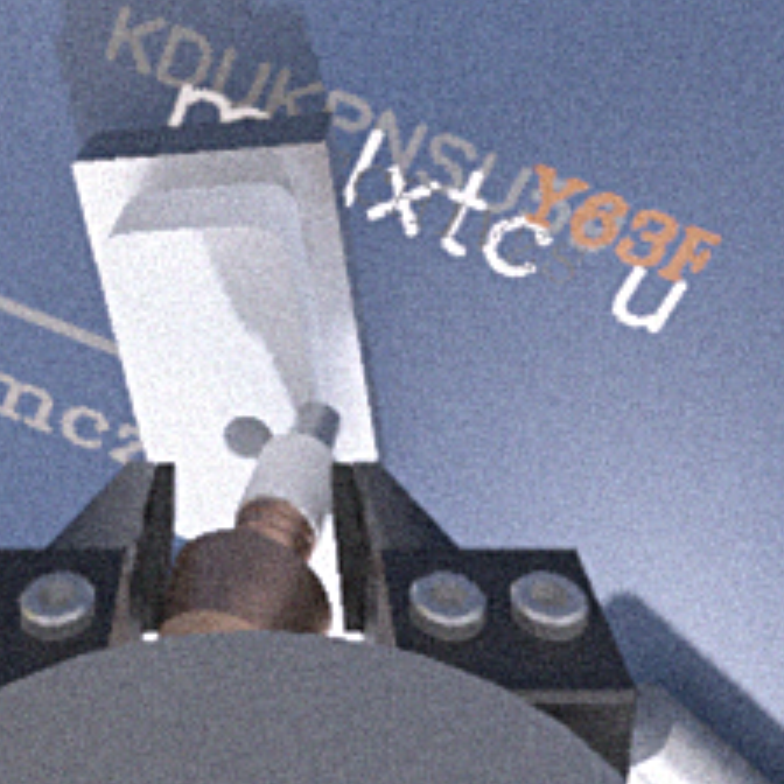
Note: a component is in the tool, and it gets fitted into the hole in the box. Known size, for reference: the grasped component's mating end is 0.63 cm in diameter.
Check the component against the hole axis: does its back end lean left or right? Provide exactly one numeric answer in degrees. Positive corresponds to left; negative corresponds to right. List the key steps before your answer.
Tip at [319, 419]
30 mm back along its center line: [253, 591]
If it were straight, that would be at [290, 606]
The difference has a component of 39.1 px left
At about 9.39 px/mm, that's 39.1 / 9.39 = 4.2 mm
Its back end leans asin(4.2 / 30) = 8° that way, so its tip points right
=> 8
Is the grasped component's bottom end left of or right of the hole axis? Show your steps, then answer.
Tip at [319, 419], hole at [247, 438]
Gap along the axis ≈ 0.8 mm
Pushed straight in, it lands at [319, 415]
Its miss has a component of 66.5 px right
Scale that way ≈ 7.5 px/mm
Offset = 66.5 / 7.5 = 8.9 mm
=> right
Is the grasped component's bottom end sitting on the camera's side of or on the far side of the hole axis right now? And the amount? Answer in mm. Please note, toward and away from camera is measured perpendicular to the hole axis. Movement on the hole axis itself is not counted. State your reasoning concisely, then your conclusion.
Tip at [319, 419], hole at [247, 438]
Gap along the axis ≈ 0.8 mm
Pushed straight in, it lands at [319, 415]
Its miss has a component of 37.8 px towards the camera
Scale that way ≈ 5.9 px/mm
Offset = 37.8 / 5.9 = 6.4 mm
=> 6.4 mm to the camera's side
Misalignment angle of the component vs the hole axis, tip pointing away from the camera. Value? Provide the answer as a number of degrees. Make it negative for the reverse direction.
1
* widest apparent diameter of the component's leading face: 49 px
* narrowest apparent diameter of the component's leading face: 38 px
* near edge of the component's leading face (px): [323, 400]
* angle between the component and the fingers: 18 deg
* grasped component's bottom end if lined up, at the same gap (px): [246, 441]
